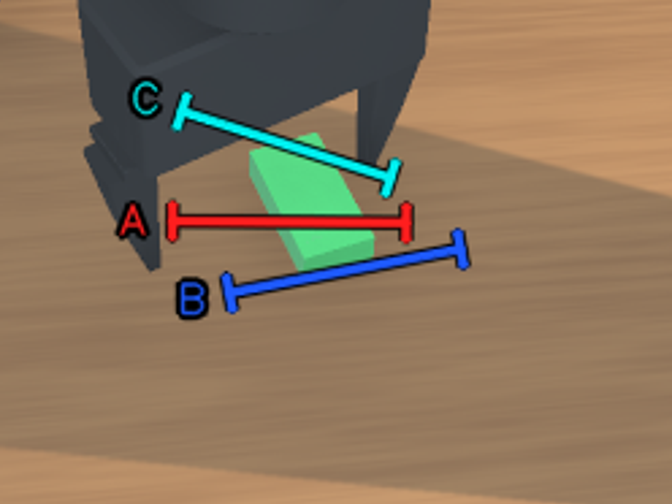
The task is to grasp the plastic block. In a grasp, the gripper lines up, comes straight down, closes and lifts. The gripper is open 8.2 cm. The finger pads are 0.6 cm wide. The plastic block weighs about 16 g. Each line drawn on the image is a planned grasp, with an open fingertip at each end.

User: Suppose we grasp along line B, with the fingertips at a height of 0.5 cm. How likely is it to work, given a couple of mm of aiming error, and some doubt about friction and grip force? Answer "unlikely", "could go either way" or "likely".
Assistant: unlikely
